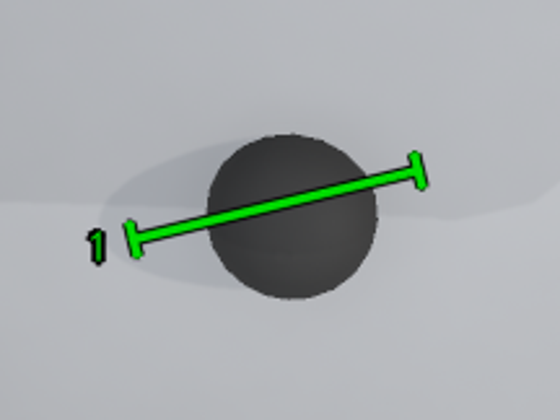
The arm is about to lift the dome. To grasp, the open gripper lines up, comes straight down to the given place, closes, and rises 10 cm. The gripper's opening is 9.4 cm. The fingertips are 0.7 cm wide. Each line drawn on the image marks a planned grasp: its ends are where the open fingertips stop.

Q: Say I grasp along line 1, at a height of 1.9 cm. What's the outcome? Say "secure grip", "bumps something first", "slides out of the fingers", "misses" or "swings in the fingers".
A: slides out of the fingers
